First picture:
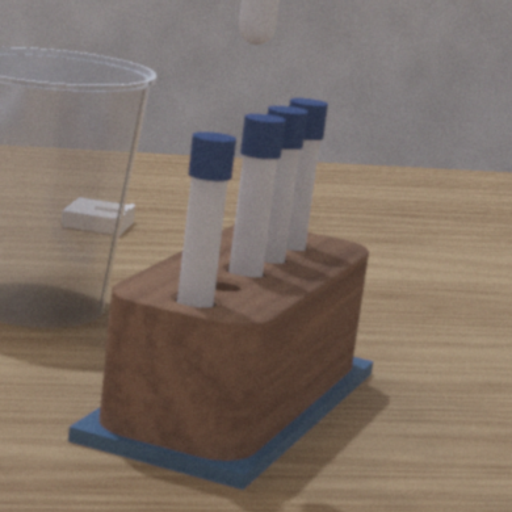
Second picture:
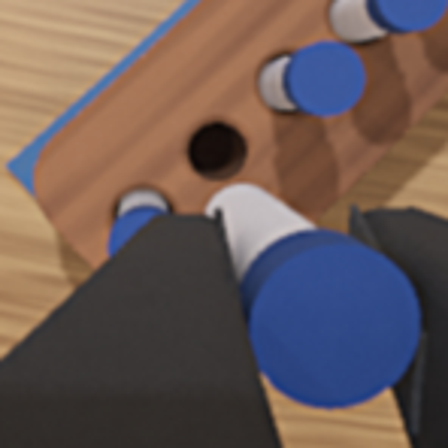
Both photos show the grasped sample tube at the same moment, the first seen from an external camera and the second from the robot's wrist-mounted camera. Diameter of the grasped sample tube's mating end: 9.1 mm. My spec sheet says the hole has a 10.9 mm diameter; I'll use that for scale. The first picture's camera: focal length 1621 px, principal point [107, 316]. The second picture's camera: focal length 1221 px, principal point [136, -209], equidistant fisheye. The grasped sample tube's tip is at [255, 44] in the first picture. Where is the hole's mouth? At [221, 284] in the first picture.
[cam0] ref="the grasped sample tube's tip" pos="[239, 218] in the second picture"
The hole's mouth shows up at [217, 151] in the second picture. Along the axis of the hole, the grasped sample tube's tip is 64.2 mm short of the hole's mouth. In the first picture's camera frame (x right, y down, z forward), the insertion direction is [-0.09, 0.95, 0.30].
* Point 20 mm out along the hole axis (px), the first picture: [230, 210]
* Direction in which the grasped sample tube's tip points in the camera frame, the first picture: [-0.09, 0.95, 0.31]
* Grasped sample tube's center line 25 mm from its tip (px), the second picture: [258, 240]
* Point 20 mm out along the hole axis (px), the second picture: [226, 156]
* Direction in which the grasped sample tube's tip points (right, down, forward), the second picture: [0.00, 0.25, 0.97]
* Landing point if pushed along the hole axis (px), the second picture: [208, 184]
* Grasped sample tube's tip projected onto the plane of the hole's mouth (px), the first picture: [225, 290]

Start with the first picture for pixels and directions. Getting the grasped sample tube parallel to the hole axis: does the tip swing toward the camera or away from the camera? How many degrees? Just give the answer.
0.1 deg toward

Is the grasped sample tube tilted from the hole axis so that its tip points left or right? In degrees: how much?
0.2 deg right

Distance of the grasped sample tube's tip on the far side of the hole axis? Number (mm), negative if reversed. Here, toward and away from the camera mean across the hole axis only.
-5.9

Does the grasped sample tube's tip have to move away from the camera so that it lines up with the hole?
Yes

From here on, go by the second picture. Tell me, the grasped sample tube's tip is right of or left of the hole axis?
Left

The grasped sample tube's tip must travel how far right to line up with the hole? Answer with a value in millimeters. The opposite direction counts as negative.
1.7
